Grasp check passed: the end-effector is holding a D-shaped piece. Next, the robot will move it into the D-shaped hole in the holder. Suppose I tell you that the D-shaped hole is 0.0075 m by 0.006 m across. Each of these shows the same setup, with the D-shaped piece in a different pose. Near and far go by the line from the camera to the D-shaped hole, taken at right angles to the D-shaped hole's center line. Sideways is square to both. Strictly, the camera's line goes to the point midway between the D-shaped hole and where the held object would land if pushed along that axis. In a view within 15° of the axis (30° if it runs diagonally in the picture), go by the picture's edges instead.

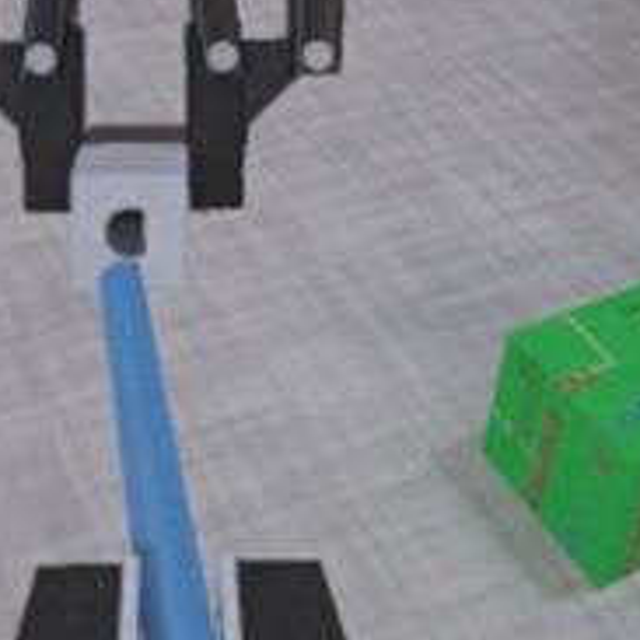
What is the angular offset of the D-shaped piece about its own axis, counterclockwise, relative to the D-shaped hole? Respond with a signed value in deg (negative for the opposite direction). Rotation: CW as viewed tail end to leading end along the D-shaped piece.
4
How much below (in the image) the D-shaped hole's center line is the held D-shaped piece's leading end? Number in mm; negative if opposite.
0.1
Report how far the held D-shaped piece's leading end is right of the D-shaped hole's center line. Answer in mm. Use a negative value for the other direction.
0.2
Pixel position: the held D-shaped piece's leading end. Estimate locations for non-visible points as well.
[125, 286]
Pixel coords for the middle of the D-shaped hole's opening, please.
[130, 233]
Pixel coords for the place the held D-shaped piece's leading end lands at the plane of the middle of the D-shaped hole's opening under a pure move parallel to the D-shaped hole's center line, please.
[131, 233]
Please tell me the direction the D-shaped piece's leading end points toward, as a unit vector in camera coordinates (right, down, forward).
[-0.13, -0.24, 0.96]

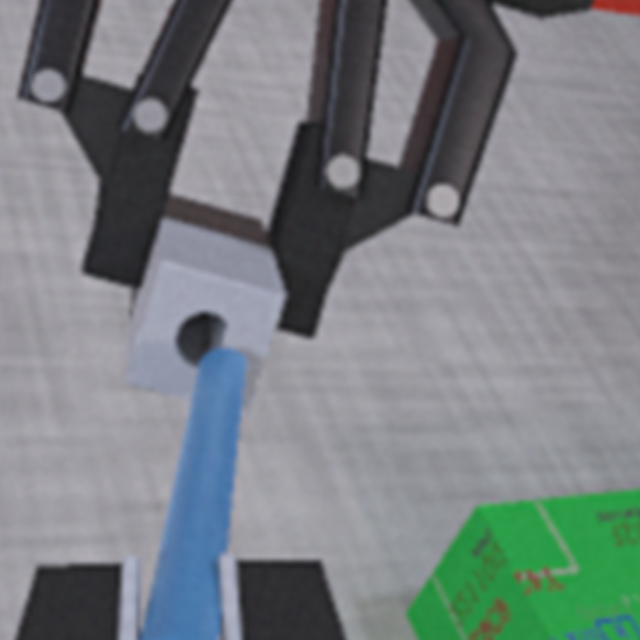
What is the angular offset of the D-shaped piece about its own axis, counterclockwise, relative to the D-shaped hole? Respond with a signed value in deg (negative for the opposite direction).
-1
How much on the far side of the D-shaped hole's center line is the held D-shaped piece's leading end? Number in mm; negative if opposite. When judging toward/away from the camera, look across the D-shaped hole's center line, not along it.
3.7
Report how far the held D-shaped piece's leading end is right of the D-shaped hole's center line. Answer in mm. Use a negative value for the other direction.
2.1
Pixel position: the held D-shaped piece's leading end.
[225, 374]
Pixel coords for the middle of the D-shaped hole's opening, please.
[204, 340]
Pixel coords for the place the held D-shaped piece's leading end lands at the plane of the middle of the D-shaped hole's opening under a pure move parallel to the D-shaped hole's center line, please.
[223, 366]
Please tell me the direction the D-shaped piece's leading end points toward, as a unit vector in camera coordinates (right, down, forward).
[0.06, -0.04, 1.00]

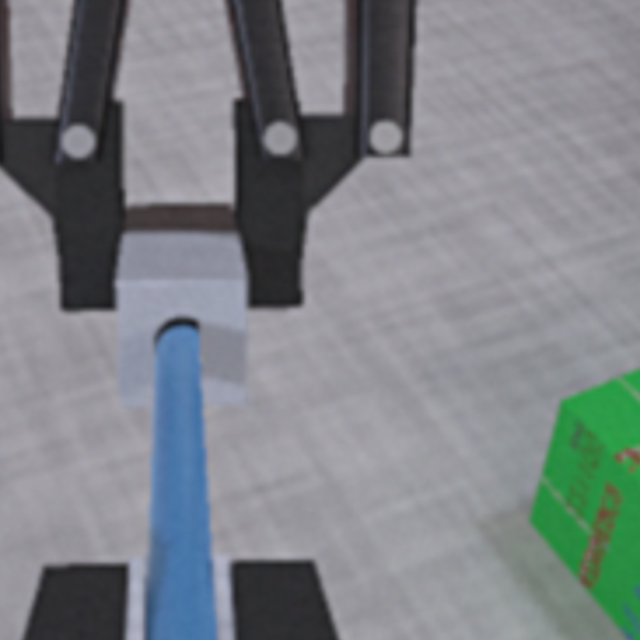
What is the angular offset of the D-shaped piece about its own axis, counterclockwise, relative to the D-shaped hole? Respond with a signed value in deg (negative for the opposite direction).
0
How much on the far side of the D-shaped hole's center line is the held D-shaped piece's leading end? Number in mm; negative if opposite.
0.0
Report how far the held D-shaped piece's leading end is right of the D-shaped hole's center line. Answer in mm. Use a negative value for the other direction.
0.0
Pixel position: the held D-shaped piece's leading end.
[182, 353]
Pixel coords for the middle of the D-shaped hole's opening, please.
[182, 344]
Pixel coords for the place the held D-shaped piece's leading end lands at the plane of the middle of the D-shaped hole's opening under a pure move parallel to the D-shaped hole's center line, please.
[182, 344]
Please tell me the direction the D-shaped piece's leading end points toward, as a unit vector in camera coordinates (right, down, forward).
[-0.02, -0.09, 1.00]

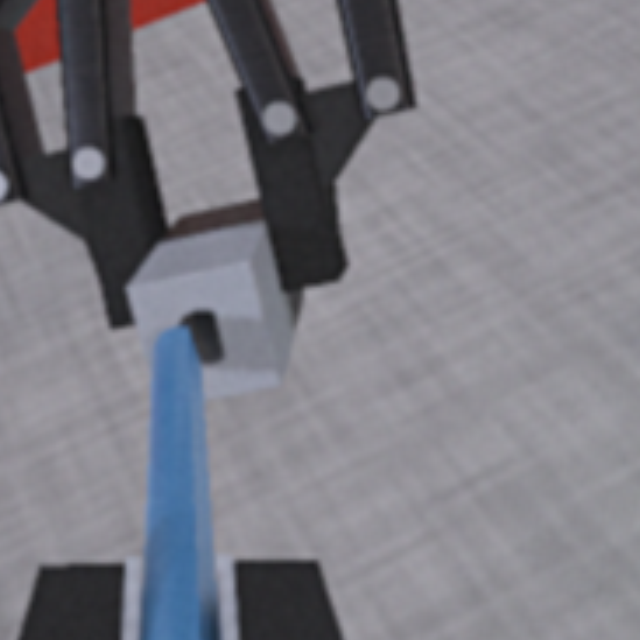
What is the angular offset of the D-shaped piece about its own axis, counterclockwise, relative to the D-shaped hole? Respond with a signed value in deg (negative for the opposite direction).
4
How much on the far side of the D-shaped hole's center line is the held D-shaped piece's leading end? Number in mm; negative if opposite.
1.5
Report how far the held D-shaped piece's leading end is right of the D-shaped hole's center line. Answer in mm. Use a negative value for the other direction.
-1.8
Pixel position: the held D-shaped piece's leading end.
[180, 353]
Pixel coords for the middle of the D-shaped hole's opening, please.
[203, 337]
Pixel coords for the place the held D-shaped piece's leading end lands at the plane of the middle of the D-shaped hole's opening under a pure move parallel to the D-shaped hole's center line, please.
[185, 341]
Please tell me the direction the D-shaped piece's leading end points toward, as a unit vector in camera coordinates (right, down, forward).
[-0.02, -0.09, 1.00]

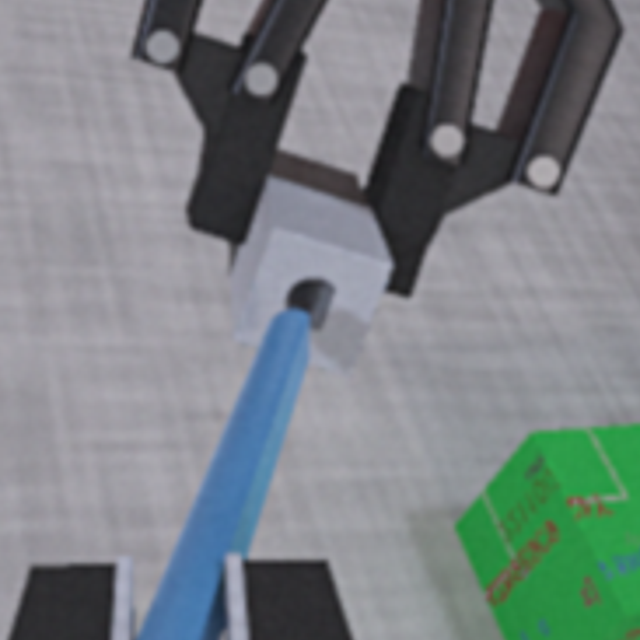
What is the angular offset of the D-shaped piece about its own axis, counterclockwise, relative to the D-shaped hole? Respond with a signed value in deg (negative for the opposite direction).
19
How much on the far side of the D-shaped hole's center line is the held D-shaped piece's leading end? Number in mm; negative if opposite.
-0.7
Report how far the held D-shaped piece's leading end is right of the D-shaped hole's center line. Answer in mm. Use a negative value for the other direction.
-3.2
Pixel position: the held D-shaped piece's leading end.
[293, 336]
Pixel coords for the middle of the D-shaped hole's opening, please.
[312, 304]
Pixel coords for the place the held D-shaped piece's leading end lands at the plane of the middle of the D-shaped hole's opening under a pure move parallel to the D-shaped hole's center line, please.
[288, 303]
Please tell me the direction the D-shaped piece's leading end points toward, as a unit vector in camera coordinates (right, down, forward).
[0.20, -0.13, 0.97]

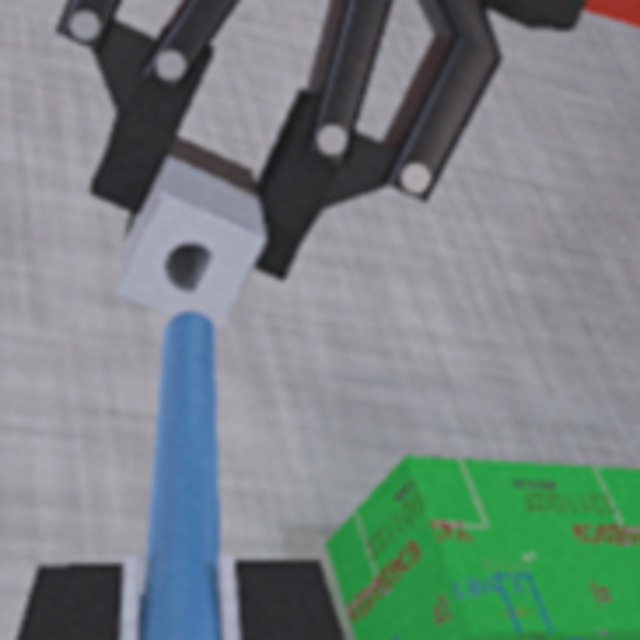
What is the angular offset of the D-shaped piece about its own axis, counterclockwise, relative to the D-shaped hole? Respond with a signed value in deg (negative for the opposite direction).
0
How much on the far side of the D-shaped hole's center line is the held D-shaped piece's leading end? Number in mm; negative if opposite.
0.0
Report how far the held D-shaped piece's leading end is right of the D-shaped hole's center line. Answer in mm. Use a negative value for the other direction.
0.1
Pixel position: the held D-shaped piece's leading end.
[190, 338]
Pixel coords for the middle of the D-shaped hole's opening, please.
[190, 267]
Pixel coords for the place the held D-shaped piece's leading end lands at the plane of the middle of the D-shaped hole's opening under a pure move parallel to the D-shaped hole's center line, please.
[190, 267]
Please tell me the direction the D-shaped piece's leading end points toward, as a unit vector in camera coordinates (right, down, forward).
[0.00, -0.12, 0.99]

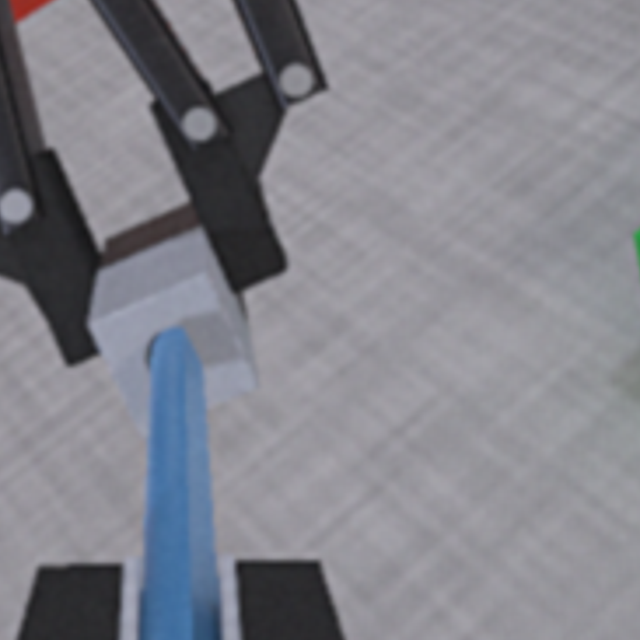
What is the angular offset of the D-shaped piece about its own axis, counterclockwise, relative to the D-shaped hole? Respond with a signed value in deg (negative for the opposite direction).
2
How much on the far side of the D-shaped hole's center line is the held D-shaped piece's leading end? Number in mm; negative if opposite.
-1.5
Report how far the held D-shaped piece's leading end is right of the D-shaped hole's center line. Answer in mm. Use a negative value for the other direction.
0.6
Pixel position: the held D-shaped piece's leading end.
[179, 353]
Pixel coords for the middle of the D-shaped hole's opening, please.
[174, 356]
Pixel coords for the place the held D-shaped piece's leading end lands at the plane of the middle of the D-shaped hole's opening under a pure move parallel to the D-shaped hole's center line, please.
[179, 345]
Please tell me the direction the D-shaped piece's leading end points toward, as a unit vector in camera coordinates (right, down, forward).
[-0.02, -0.09, 1.00]

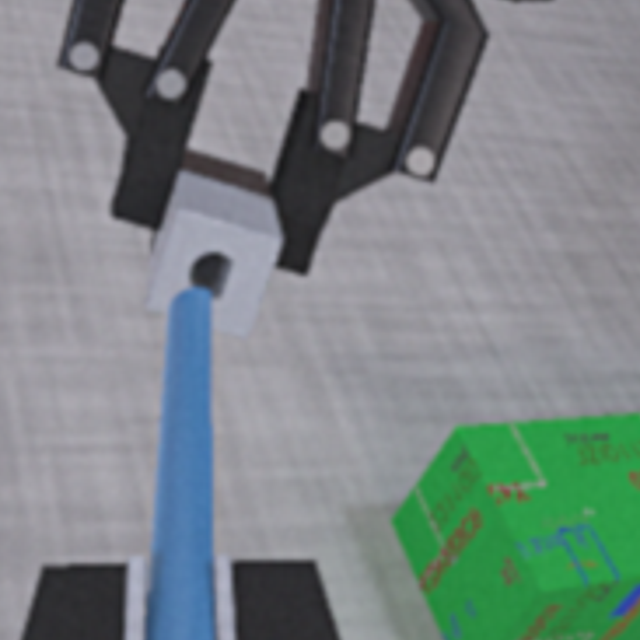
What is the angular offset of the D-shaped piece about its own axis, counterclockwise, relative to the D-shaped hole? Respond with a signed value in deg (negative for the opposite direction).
18
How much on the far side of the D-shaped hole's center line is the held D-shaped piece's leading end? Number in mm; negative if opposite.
-7.0
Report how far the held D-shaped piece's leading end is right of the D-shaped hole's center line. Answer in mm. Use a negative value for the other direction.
-2.7
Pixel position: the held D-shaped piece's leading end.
[195, 313]
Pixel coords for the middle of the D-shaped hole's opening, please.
[213, 275]
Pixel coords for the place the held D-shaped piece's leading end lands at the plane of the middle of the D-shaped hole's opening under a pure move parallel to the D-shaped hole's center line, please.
[193, 232]
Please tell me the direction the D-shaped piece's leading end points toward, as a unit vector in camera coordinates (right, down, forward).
[0.00, -0.18, 0.98]
